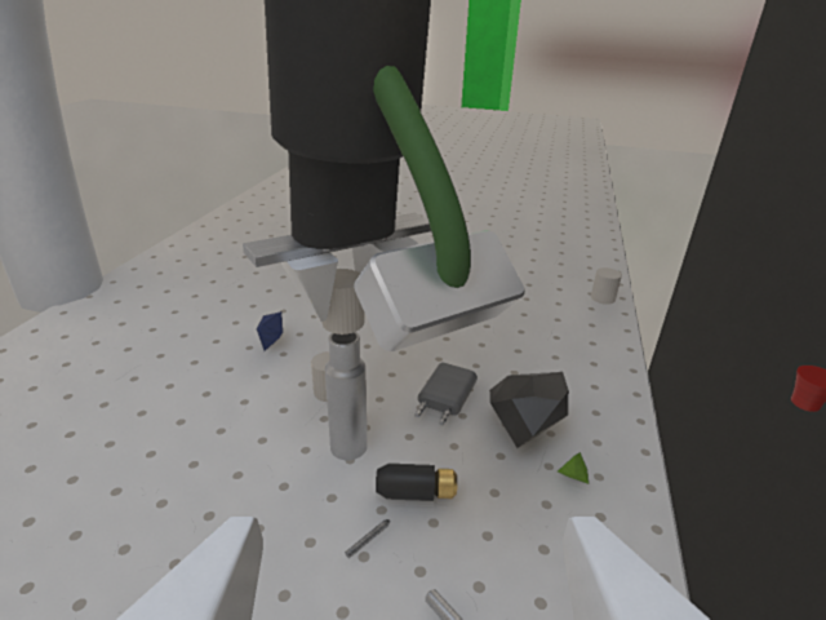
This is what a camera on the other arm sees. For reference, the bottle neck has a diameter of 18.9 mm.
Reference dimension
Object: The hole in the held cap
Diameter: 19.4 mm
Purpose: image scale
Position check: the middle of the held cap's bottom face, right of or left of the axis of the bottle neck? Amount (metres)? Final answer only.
Right, 0.0001 m

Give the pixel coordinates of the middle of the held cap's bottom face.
[343, 322]

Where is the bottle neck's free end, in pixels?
[344, 337]

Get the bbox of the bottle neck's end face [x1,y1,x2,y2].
[328, 328, 359, 345]

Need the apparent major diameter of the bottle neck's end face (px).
31 px

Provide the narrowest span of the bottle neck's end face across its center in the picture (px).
17 px

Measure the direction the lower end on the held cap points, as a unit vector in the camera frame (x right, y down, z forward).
[-0.02, 0.86, 0.51]

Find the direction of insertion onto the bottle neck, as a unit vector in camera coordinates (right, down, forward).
[-0.03, 0.86, 0.51]

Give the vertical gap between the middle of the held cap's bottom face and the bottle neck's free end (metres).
0.0104 m

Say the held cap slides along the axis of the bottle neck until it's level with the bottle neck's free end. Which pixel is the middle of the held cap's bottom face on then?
[344, 337]

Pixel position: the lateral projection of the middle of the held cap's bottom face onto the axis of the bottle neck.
[343, 322]

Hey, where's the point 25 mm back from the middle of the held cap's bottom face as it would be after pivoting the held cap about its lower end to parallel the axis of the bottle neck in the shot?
[341, 285]
